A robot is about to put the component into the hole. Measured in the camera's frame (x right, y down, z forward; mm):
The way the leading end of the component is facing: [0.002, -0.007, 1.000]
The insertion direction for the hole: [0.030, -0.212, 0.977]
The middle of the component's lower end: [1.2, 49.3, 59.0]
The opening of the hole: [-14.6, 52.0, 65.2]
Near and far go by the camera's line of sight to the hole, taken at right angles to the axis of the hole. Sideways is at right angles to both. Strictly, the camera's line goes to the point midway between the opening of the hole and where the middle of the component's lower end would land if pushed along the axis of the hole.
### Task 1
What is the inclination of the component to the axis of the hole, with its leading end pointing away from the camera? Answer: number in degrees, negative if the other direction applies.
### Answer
12
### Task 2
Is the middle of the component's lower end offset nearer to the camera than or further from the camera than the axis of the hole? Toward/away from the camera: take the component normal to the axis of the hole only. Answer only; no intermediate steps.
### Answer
Nearer
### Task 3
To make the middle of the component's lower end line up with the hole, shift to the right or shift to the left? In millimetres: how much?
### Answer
Left, 15.3 mm
